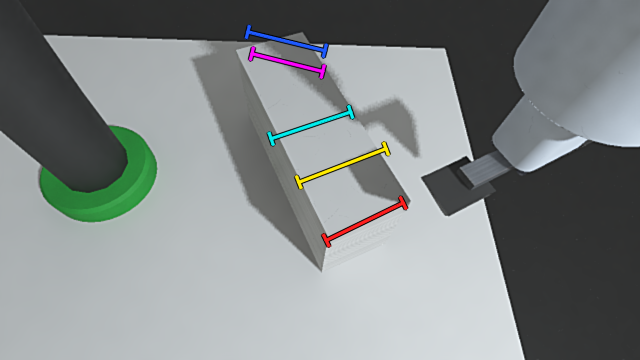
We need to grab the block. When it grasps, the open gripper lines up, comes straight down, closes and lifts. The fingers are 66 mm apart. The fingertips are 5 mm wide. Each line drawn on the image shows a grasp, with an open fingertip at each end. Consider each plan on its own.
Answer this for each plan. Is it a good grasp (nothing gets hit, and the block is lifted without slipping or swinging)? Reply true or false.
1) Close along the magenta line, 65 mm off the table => false
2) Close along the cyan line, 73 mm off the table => true
